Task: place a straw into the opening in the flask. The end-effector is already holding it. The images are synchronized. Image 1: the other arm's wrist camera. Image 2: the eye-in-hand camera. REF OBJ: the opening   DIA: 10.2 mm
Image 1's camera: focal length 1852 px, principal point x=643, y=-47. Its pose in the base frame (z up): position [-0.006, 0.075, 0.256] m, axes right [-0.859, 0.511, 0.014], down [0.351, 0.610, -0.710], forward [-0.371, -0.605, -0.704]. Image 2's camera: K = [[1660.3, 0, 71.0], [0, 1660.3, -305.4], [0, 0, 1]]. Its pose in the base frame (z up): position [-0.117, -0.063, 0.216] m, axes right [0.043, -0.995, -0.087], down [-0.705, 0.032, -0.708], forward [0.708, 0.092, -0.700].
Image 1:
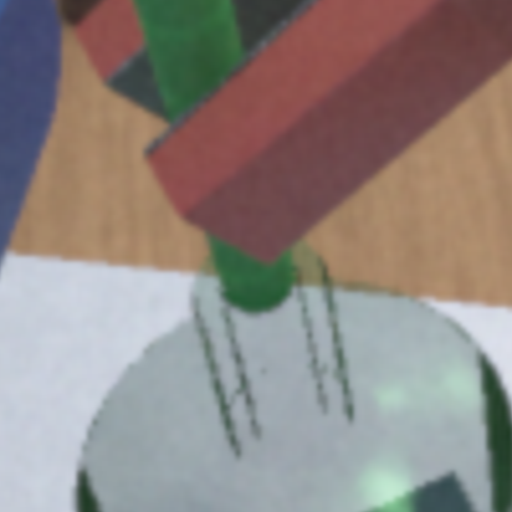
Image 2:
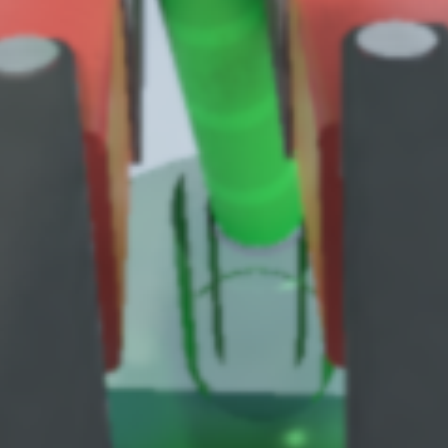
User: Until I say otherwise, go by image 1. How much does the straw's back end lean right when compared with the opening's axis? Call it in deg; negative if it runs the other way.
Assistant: -1

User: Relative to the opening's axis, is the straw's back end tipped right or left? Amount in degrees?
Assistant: left, 1 deg

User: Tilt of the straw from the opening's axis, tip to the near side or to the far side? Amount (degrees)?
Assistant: far side, 7 deg

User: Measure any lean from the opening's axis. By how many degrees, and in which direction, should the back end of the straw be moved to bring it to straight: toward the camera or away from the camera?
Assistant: 7°, away from the camera
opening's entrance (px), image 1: x=259, y=285
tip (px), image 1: x=258, y=281
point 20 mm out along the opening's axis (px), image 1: x=237, y=185
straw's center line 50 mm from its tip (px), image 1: x=195, y=48
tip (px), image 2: x=258, y=204
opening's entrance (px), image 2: x=257, y=208
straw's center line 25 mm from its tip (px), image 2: x=224, y=54
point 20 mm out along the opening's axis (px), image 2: x=255, y=99
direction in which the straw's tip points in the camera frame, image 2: [0.20, 0.73, 0.65]
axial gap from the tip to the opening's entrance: 0.7 mm
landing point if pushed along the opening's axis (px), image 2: x=259, y=208
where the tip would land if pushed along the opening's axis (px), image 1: x=259, y=284

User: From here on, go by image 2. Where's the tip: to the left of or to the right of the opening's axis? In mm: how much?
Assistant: right, 0.1 mm
